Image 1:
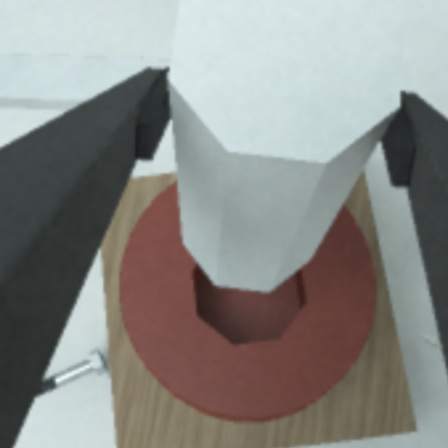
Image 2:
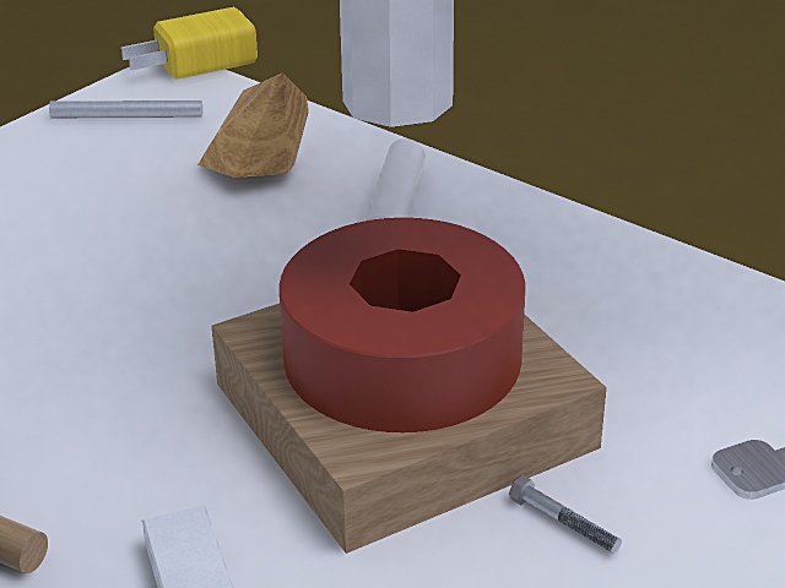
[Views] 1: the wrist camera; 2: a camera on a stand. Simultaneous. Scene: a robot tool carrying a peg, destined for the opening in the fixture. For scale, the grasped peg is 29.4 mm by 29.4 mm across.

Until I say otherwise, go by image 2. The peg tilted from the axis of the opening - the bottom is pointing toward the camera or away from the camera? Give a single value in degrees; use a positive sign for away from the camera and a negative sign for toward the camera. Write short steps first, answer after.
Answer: If it were straight, the peg would be seen about 63° from end-on
It's seen about 65° from end-on
Its top leans 65 - 63 = 2° away from the camera, so its bottom points toward the camera
So: -2
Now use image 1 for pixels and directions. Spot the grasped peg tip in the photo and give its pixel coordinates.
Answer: [249, 225]
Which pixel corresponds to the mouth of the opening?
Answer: [248, 286]
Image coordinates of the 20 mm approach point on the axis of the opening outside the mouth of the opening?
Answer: [249, 272]
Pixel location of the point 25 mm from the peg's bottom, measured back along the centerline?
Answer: [255, 195]
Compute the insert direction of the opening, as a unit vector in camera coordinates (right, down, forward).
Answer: [0.06, 0.37, 0.93]
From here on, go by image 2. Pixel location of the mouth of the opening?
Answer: [405, 279]
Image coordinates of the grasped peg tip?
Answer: [397, 103]
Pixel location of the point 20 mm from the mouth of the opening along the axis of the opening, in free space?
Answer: [404, 225]
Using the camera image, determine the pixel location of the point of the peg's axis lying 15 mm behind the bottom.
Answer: [397, 54]
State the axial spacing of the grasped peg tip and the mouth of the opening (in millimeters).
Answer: 62.3 mm
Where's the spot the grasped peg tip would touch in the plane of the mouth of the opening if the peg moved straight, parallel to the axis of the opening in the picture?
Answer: [399, 281]
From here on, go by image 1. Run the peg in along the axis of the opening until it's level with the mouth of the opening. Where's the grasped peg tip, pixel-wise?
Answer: [247, 278]
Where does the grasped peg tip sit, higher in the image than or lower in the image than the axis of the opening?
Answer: Higher
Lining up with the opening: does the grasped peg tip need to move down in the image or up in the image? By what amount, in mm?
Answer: Down, 2.2 mm
